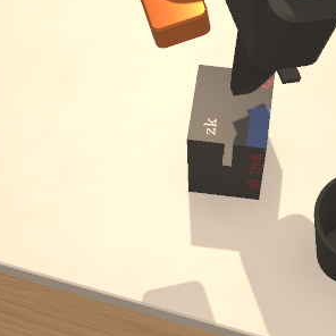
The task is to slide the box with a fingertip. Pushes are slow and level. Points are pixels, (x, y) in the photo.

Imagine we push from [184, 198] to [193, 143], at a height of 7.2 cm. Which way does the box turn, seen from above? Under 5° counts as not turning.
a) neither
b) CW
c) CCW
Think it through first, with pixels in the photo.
In the photo, it goes mostly up.
The center of mass is at [229, 134]. Projected to the push's height, it's at [230, 121].
The push's line passes left of the center of mass.
Pushing up, left of the center of mass, turns it clockwise.
Answer: b
